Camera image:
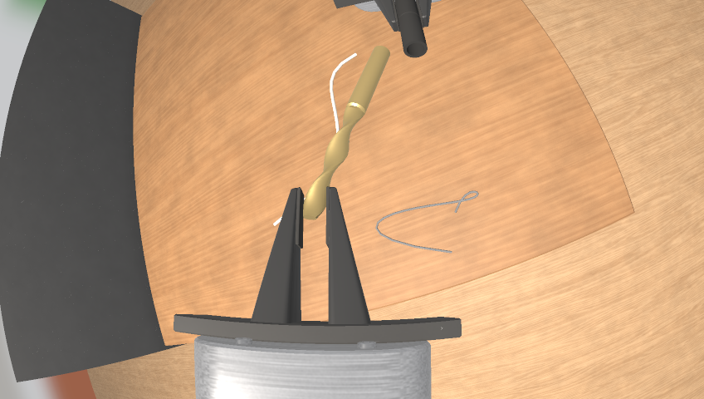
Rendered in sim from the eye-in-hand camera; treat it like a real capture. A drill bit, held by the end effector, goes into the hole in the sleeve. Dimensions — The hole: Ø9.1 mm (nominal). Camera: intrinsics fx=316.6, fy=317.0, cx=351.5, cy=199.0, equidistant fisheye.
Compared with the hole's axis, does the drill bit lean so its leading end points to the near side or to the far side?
far side
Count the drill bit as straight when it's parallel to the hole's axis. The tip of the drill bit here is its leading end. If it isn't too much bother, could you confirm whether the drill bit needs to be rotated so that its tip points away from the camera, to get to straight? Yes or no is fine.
No
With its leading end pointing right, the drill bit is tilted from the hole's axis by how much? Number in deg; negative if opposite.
19.4
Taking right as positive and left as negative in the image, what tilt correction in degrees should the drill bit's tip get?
-19.4°
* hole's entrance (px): (415, 49)
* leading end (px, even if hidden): (382, 51)
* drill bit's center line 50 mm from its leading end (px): (347, 127)
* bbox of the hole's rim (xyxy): [406, 43, 424, 55]
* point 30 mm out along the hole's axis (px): (424, 95)
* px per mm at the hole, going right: 2.0
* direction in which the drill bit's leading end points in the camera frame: [0.33, -0.88, 0.35]
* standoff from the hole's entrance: 1.8 mm
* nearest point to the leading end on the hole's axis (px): (416, 51)
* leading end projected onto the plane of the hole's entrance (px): (382, 48)
